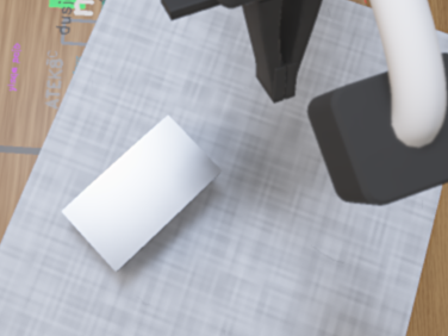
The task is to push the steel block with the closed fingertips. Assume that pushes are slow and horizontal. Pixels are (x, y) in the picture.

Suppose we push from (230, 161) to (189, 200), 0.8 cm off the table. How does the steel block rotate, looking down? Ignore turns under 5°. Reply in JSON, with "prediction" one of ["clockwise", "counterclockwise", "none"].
{"prediction": "clockwise"}
